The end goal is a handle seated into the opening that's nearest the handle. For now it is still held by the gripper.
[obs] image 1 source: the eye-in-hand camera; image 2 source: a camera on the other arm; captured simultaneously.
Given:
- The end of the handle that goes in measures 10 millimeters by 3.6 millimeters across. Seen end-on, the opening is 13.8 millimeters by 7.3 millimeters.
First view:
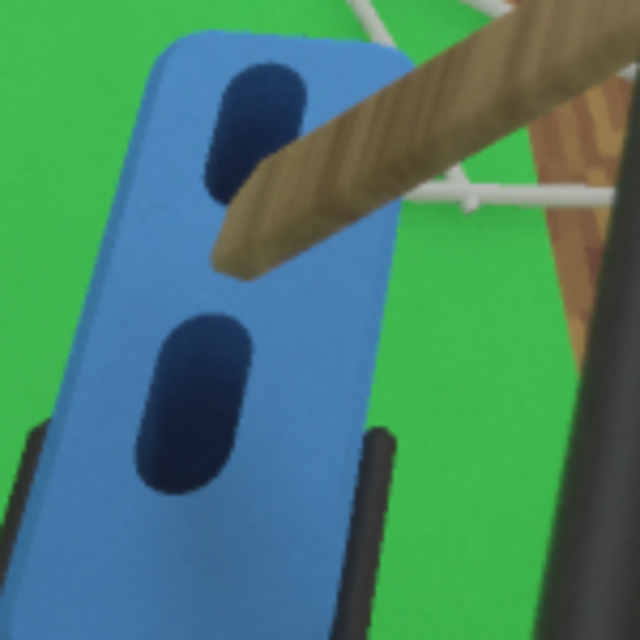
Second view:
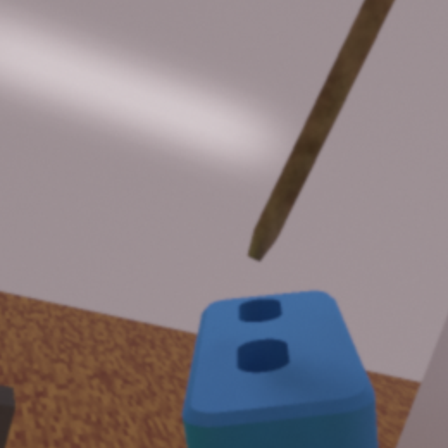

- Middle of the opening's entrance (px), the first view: (195, 400)
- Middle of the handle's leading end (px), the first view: (230, 236)
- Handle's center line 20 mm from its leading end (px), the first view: (388, 142)
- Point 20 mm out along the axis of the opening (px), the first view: (207, 290)
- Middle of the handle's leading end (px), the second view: (255, 255)
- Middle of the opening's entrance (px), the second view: (262, 354)
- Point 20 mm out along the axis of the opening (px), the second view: (247, 213)
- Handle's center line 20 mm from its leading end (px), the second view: (317, 128)
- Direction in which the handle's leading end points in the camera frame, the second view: [-0.45, 0.85, 0.27]
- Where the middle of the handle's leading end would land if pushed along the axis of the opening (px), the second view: (264, 337)
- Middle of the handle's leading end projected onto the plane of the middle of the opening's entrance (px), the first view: (222, 305)

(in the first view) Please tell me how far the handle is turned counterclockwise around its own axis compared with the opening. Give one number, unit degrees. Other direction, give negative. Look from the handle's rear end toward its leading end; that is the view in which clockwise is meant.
-7

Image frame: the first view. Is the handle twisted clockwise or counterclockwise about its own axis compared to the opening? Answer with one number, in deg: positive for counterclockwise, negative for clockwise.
-7

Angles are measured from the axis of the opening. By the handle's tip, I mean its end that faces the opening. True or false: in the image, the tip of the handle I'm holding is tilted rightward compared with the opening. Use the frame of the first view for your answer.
False

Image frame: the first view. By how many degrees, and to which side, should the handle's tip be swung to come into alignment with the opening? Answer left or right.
31 degrees, right

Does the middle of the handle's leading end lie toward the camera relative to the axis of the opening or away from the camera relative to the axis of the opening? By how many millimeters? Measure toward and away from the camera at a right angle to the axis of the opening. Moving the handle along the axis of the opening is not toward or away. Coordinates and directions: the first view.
7 mm away
